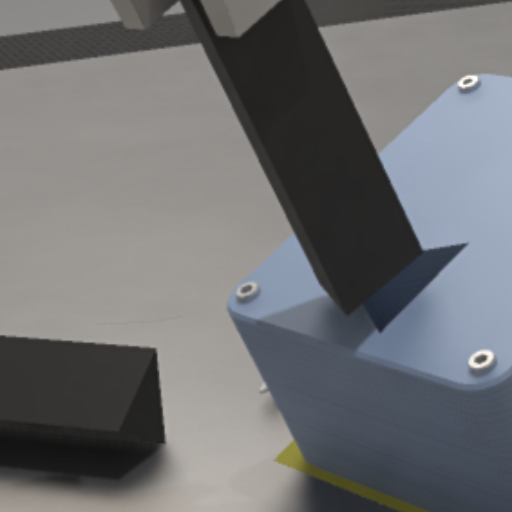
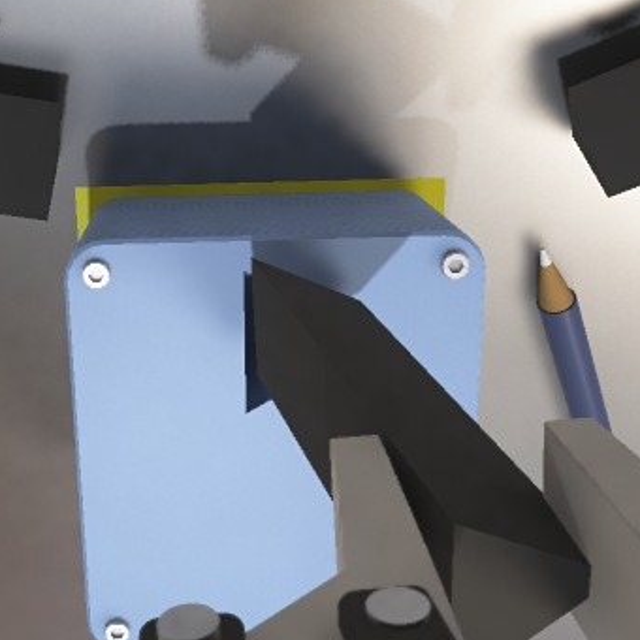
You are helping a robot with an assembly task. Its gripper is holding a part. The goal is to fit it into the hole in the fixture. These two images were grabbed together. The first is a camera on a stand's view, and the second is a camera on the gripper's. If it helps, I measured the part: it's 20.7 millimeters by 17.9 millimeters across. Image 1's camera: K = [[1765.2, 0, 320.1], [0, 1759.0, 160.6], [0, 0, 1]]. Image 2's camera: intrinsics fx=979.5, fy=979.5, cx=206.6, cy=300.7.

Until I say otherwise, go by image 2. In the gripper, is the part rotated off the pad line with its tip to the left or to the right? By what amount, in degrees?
11.6 degrees left
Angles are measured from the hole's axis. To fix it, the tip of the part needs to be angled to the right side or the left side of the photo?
It needs to be angled to the right side.
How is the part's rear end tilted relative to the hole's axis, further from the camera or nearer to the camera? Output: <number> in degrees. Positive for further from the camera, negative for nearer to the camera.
9.7
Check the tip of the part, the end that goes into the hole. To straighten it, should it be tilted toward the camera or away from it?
Away from it
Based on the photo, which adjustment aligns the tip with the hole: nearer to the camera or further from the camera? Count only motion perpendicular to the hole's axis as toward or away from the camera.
further
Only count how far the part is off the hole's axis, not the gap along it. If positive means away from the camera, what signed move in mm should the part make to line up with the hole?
+6.5 mm
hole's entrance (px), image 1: (396, 279)
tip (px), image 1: (363, 284)
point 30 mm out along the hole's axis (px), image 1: (334, 143)
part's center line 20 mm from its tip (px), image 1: (315, 184)
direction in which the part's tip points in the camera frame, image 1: [0.42, 0.87, 0.27]
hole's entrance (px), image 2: (288, 342)
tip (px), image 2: (290, 311)
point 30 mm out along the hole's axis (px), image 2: (308, 413)
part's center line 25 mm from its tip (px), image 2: (344, 383)
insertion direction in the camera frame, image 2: [-0.01, -0.28, 0.96]
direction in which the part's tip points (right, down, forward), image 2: [-0.22, -0.38, 0.90]
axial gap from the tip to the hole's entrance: 4.4 mm
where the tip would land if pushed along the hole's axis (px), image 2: (287, 304)
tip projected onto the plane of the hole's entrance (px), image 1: (372, 303)
